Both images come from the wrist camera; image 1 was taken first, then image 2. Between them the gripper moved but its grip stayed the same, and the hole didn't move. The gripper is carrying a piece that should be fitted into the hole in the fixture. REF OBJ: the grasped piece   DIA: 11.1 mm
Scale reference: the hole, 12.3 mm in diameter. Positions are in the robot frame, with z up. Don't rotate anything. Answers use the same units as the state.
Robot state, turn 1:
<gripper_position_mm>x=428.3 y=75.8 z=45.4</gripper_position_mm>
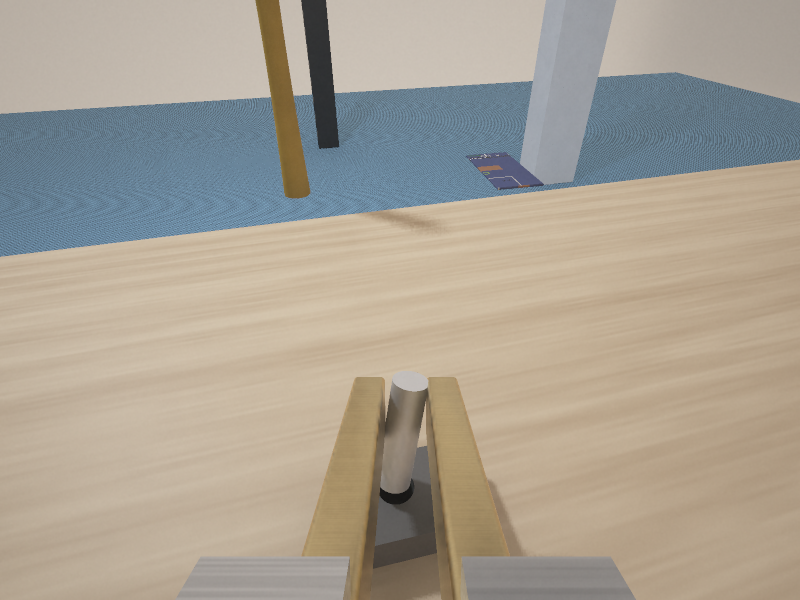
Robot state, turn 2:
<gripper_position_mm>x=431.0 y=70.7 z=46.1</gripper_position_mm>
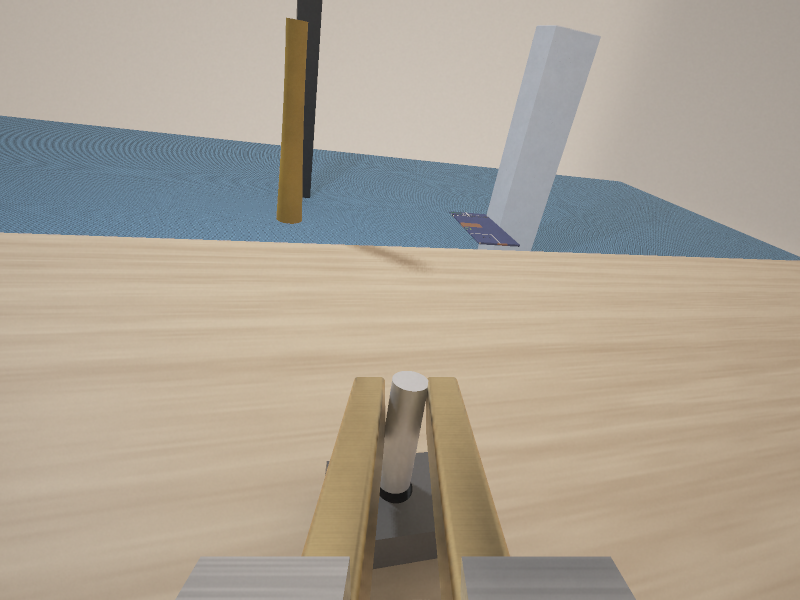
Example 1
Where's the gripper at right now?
x=431.0 y=70.7 z=46.1
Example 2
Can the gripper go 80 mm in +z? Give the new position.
x=431.0 y=70.7 z=126.1
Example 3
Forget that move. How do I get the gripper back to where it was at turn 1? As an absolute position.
x=428.3 y=75.8 z=45.4
